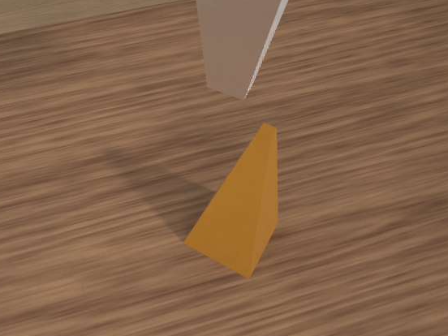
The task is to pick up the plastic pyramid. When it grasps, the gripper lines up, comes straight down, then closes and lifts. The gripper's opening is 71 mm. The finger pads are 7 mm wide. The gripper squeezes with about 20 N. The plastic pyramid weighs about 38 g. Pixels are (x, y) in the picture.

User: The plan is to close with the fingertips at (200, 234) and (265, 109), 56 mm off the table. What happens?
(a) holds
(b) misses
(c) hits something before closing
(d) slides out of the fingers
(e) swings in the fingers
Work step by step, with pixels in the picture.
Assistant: Way in: clear.
The fingers overlap it by 21 mm from their tips.
Width at the pads: 14 mm
Once gripped, the pads press on it about 10° from head-on.
Weight: about 38 g
Center of mass: (239, 210), 5 mm horizontally from the middle of where it's gripped
The pads can hold that.
Answer: a
